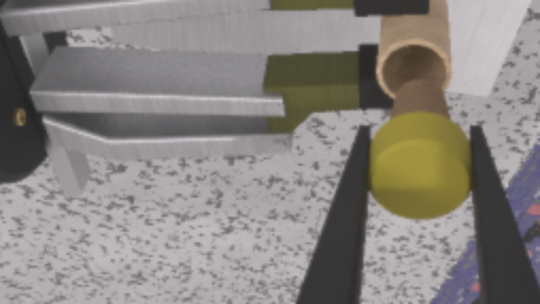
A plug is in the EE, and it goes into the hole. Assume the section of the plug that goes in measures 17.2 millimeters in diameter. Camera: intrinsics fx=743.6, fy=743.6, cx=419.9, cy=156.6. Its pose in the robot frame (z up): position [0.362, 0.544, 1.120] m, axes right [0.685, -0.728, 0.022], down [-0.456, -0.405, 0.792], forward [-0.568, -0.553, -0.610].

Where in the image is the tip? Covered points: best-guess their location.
(420, 100)
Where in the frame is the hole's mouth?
(414, 73)
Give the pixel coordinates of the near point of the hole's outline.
(414, 44)
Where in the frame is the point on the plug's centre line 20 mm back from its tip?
(420, 146)
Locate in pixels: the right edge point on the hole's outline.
(446, 73)
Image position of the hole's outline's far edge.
(414, 100)
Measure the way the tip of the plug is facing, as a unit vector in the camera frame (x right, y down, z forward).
[0.00, -0.62, 0.79]
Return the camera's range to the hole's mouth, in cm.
20.3 cm
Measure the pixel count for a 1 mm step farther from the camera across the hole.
3.2
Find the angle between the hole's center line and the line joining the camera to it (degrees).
31.7
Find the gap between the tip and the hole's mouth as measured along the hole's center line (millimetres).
9.6
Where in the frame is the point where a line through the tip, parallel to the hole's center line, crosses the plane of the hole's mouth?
(420, 80)
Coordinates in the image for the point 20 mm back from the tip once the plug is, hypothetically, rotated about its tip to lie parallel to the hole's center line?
(420, 146)
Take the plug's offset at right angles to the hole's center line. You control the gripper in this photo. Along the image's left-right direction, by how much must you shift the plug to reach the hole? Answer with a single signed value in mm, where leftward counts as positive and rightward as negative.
+1.6 mm
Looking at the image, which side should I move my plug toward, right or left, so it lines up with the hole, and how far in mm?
Left, 1.6 mm
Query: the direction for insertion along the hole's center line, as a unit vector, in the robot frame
[-0.16, -0.18, -0.97]
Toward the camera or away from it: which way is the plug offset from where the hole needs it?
Away
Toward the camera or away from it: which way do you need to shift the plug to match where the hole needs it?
Toward
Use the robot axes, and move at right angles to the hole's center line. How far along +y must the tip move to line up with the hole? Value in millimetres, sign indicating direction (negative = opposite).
2.8
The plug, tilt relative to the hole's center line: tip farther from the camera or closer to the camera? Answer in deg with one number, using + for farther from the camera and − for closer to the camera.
0.0
